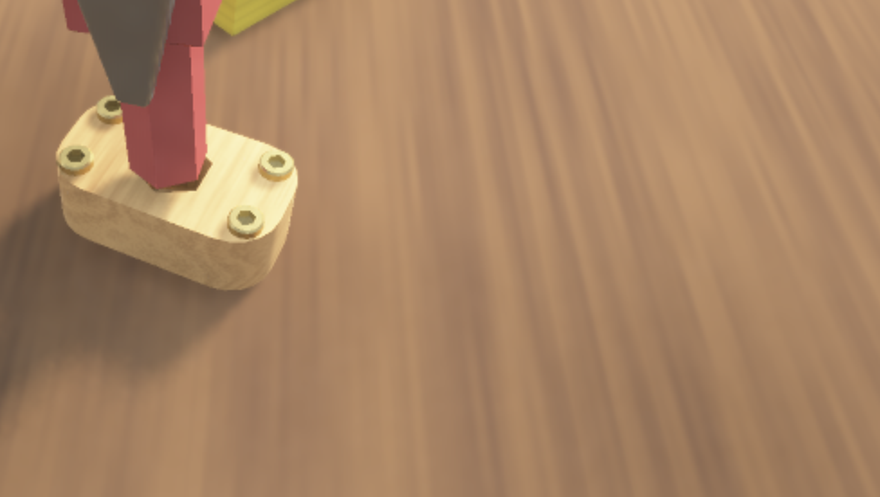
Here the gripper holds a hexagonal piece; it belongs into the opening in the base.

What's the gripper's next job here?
Tilt the hexagonal piece's top 4.2° to the right and 2.0° nearer to the camera, pivoting on its tip. Roll it 9.2° clockwise, as seen from its top. Shift the hexagonal piece 1 mm to the right and 3 mm further from the camera. Then push it straight in.

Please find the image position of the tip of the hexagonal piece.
[168, 160]

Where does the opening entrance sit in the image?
[173, 165]

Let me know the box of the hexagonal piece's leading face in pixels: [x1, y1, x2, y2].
[130, 134, 205, 187]

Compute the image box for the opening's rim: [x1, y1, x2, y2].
[135, 140, 210, 192]

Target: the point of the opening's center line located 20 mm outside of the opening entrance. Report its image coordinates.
[174, 89]

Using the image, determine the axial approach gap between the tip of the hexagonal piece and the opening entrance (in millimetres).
5 mm

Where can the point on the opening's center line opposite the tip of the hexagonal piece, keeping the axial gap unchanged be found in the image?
[173, 149]

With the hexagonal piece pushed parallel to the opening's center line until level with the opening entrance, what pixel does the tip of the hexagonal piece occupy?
[168, 177]
